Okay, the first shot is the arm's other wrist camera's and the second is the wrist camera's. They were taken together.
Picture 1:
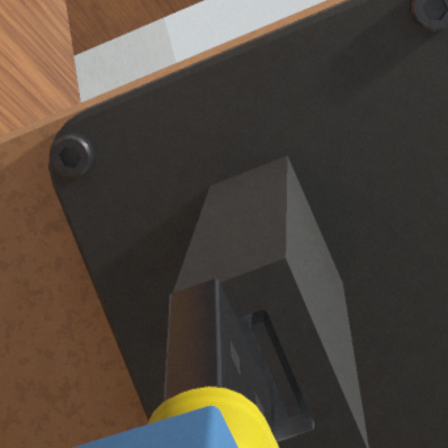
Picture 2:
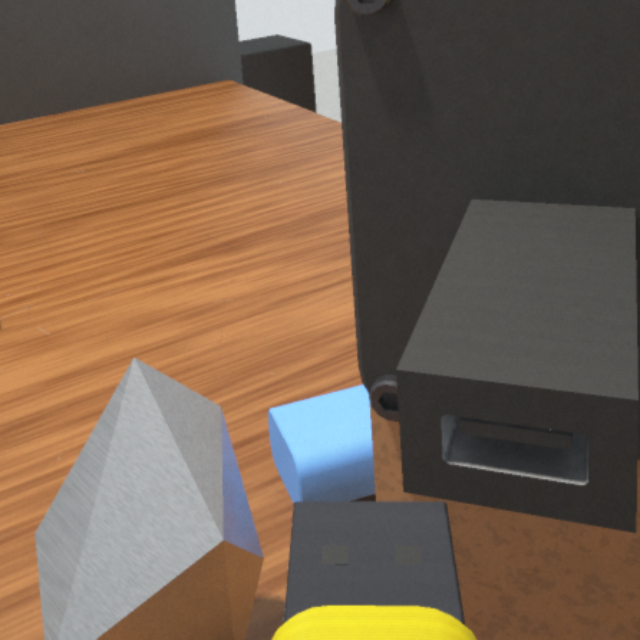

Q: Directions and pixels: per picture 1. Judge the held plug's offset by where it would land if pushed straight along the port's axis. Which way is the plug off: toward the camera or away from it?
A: Toward the camera, 8.4 mm.
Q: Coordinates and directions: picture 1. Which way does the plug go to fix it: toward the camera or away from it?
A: Away from the camera, 8.4 mm.
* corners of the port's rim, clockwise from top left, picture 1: x=219, y=324, x=265, y=308, x=316, y=428, x=269, y=444
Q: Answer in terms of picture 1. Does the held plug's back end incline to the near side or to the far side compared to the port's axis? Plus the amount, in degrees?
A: 15° to the far side
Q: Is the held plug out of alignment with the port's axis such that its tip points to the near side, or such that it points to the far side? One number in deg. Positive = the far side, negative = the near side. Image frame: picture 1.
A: -15
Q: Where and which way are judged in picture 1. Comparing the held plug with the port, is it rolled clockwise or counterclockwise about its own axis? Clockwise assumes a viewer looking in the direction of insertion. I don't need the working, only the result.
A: clockwise
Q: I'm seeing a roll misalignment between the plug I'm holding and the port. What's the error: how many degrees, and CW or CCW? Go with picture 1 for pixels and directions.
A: 2° CW
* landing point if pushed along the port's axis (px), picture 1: x=230, y=284
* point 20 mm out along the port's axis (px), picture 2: x=477, y=634
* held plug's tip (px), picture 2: x=370, y=523
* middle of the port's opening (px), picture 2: x=513, y=449
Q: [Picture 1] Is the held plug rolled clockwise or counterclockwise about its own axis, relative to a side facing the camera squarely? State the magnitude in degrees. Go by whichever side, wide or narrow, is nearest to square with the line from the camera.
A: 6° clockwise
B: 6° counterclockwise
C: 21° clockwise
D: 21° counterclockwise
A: D
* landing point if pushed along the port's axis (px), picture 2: x=405, y=431
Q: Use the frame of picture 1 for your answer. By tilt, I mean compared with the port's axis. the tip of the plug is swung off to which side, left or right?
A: left
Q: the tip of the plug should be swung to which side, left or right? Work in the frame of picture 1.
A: right
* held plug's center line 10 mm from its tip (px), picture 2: x=373, y=630
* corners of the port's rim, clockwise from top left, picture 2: x=440, y=413, x=588, y=434, x=588, y=486, x=443, y=462
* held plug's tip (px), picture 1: x=219, y=339
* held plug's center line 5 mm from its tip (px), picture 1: x=221, y=385
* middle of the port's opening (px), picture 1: x=267, y=376
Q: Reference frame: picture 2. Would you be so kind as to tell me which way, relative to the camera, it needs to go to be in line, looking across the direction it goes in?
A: Toward the camera
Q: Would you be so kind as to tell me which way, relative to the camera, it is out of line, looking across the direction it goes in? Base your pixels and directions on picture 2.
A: Away from the camera
